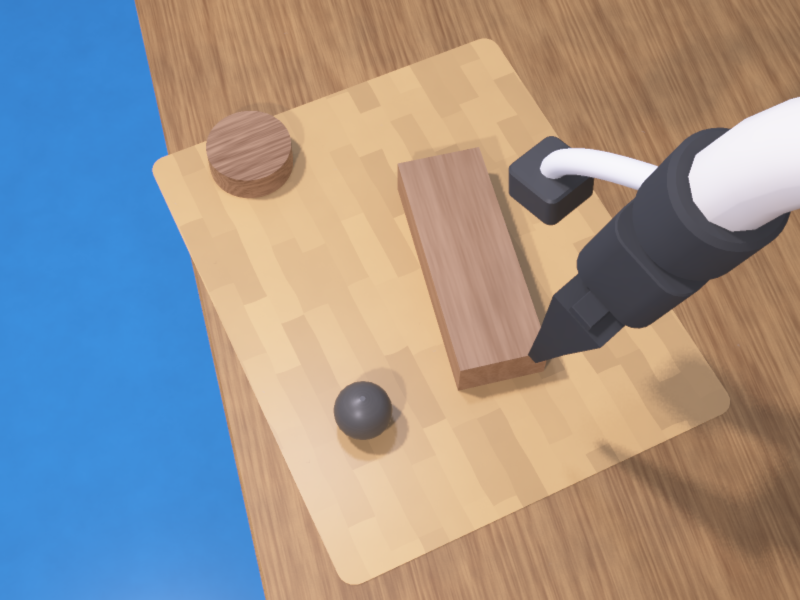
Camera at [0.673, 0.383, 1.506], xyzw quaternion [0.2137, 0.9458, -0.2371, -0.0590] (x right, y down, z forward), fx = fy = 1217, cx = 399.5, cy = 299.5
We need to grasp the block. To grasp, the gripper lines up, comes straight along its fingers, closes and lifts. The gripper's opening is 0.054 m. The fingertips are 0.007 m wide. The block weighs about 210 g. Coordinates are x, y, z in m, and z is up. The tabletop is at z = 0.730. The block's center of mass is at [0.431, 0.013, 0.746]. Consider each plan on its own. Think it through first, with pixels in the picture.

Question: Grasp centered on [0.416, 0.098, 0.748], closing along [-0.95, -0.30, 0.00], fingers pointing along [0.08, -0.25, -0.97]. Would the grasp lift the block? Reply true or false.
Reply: Open fingertips: [517, 375] and [571, 327]
Their height above the table: 0.018 m
Way in: clear.
The fingers overlap it by 0.015 m from their tips.
They meet a corner or a slope.
That's too steep for friction to hold.
Answer: false

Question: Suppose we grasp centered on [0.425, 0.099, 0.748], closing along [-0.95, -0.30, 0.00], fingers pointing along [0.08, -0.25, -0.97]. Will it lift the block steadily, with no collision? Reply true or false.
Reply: Open fingertips: [507, 382] and [561, 334]
Their height above the table: 0.018 m
Way in: clear.
The fingers overlap it by 0.016 m from their tips.
They meet a corner or a slope.
That's too steep for friction to hold.
Answer: false
